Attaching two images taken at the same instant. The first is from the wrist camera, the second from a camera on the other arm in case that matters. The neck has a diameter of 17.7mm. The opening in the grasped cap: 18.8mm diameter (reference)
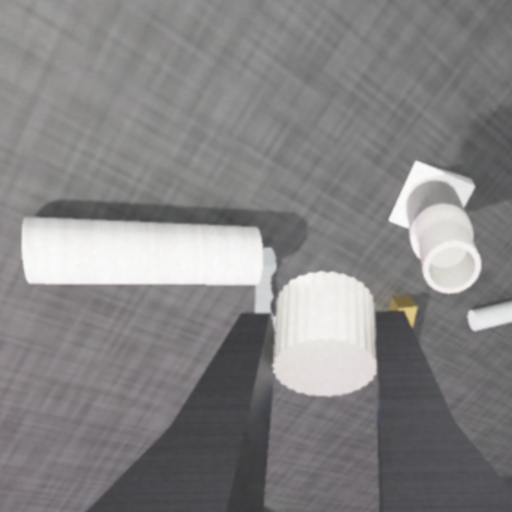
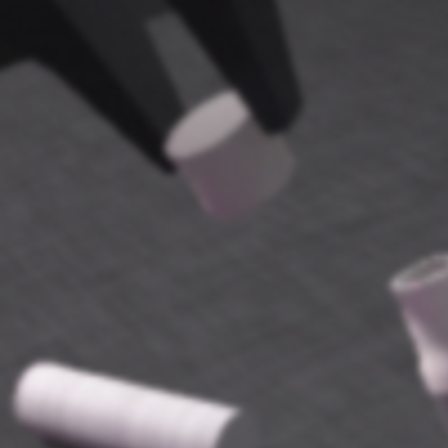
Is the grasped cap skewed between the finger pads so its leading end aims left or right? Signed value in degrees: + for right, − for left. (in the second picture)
-1
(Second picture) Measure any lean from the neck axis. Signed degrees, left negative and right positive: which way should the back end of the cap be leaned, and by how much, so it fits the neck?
+9°
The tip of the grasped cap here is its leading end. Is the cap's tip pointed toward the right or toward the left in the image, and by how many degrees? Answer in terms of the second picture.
Toward the right, 9°
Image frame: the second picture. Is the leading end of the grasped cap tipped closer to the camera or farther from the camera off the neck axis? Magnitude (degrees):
Farther, 18°
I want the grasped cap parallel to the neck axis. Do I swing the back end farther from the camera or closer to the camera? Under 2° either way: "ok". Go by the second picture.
Farther
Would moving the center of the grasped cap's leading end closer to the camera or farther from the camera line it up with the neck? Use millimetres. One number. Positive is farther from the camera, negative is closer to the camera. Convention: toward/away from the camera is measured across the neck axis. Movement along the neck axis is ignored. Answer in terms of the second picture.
-23
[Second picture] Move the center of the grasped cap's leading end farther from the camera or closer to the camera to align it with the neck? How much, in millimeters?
Closer, 23 mm
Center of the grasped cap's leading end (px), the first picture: [325, 304]
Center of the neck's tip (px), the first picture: [452, 268]
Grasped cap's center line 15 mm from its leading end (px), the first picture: [325, 353]
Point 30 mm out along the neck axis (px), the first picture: [468, 320]
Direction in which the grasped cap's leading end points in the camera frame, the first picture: [-0.04, -0.81, 0.58]
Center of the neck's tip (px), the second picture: [426, 271]
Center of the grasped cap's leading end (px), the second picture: [251, 185]
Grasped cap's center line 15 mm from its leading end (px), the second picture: [220, 138]
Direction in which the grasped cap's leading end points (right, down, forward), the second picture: [0.41, 0.76, 0.50]
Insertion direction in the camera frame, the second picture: [0.36, 0.91, 0.19]
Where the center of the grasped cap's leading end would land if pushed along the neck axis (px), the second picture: [302, 299]
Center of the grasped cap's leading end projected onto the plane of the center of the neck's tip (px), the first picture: [329, 252]
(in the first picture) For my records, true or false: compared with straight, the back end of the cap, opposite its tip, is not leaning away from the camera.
False
